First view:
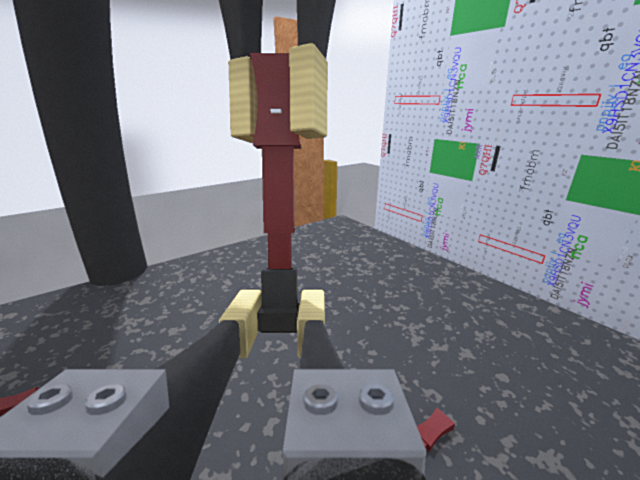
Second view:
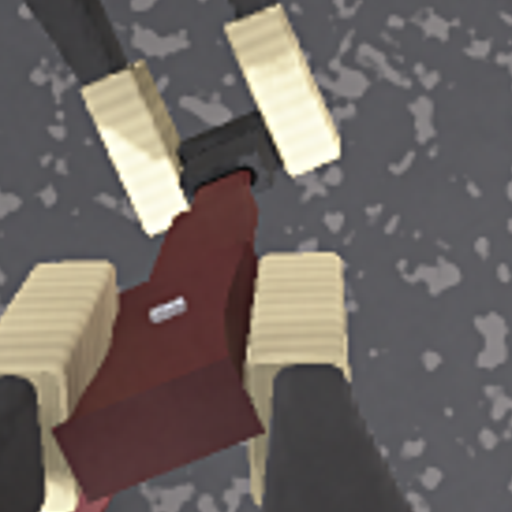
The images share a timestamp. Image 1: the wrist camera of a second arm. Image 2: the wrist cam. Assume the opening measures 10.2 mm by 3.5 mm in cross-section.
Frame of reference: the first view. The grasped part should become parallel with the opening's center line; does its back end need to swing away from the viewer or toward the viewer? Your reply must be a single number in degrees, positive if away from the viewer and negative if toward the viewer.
0
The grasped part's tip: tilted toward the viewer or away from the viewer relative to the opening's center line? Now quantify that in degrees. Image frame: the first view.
0°
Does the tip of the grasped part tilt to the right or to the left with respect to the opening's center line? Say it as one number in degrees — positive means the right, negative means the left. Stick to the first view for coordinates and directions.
0
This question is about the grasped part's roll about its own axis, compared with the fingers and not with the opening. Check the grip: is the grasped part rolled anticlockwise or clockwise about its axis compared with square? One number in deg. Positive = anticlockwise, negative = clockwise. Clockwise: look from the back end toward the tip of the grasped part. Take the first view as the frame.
21
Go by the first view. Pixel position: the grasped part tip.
(280, 268)
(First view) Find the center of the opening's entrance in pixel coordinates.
(279, 268)
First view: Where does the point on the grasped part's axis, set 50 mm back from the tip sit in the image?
(277, 132)
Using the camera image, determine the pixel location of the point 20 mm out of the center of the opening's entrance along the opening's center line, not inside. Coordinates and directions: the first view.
(278, 215)
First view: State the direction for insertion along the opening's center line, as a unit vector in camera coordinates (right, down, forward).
[0.00, 0.99, 0.11]
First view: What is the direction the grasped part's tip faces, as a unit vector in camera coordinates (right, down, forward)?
[0.00, 0.99, 0.12]
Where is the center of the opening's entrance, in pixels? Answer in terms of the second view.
(224, 185)
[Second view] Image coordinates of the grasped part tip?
(223, 185)
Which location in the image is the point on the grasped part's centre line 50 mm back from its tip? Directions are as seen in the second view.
(188, 315)
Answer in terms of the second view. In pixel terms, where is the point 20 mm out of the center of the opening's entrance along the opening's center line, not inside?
(213, 227)
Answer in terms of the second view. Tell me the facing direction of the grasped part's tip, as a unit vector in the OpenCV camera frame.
[-0.01, -0.19, 0.98]
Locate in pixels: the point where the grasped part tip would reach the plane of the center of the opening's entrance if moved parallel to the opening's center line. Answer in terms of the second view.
(223, 185)
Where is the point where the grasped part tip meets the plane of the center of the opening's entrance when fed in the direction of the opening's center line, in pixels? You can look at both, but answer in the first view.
(280, 268)
